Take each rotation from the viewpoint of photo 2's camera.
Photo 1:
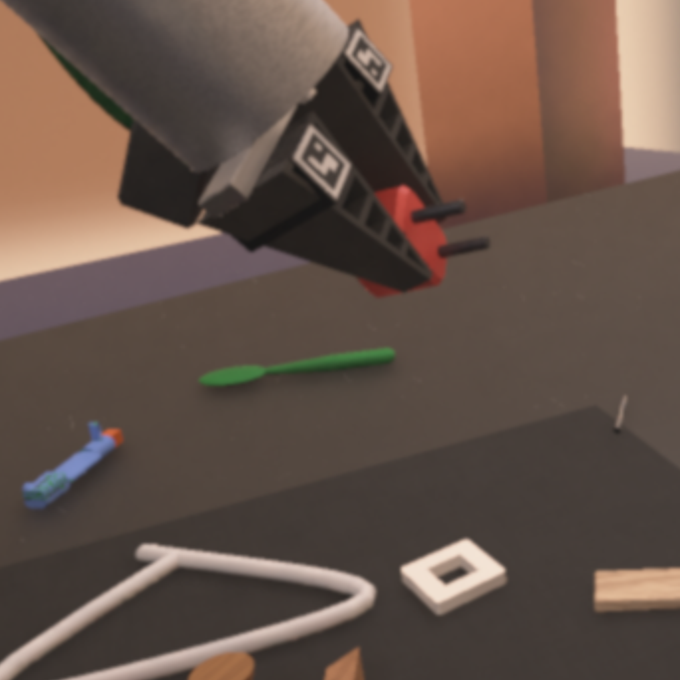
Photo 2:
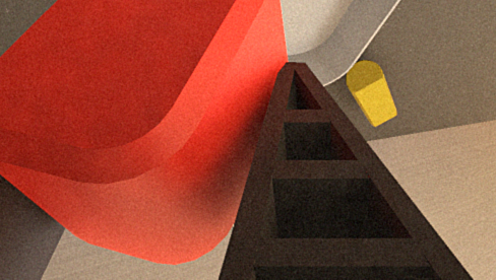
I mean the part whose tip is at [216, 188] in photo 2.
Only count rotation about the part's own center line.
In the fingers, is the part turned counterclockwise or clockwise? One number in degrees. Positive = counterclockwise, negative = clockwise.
-14
